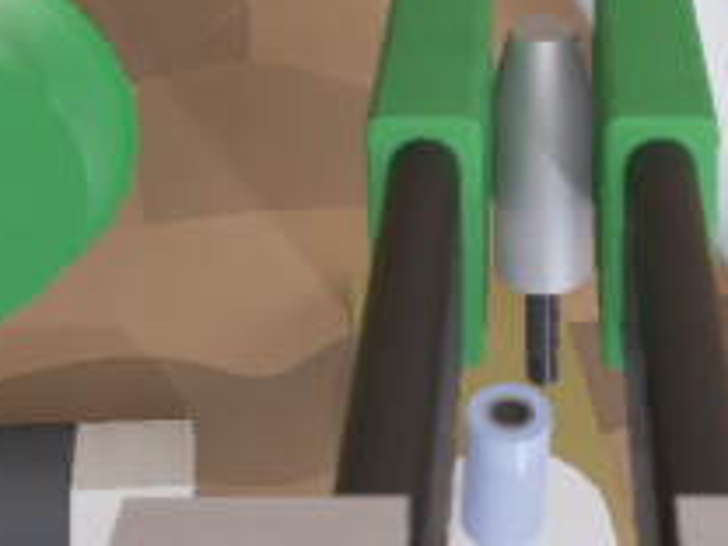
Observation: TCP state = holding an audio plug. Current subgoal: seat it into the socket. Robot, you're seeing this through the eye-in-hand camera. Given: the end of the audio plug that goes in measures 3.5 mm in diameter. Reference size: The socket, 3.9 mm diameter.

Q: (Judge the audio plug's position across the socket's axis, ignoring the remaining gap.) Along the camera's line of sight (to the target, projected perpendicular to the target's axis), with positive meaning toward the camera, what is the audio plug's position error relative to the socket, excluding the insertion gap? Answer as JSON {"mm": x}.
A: {"mm": -5}
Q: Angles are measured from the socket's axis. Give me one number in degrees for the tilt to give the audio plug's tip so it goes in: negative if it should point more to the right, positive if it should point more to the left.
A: +4°
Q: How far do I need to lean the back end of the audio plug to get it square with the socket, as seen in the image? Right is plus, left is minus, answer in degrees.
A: 4°
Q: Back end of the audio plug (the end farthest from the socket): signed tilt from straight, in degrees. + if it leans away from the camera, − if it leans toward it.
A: 5°
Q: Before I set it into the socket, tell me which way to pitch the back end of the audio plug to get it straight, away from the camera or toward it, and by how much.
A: Toward the camera by 5°
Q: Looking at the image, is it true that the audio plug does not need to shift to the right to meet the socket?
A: Yes
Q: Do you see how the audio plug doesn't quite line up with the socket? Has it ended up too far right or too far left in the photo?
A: It's ended up too far right.
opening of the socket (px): (509, 412)
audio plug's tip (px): (542, 379)
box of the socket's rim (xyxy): [490, 399, 528, 426]
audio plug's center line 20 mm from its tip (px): (542, 216)
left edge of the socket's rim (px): (490, 411)
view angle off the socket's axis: 48°
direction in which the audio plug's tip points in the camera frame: [0.00, 0.93, 0.36]
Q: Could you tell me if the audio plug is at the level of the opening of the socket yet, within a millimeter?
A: yes
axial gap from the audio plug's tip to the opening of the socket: 0 mm
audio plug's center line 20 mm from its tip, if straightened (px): (554, 225)
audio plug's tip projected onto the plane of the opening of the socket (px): (542, 381)
